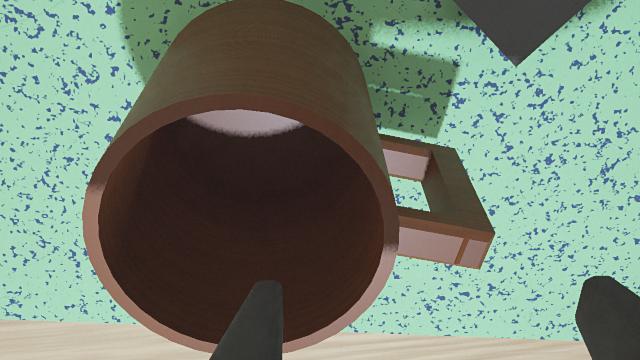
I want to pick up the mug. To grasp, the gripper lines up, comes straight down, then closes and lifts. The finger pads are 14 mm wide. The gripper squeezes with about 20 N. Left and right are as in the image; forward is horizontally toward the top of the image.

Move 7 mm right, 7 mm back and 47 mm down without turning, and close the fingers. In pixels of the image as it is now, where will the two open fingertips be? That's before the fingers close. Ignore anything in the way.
(312, 212) and (535, 209)

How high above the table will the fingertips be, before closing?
51 mm

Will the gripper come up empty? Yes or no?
No

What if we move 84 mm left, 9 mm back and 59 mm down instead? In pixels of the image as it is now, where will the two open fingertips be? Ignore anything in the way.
(9, 202) and (223, 200)
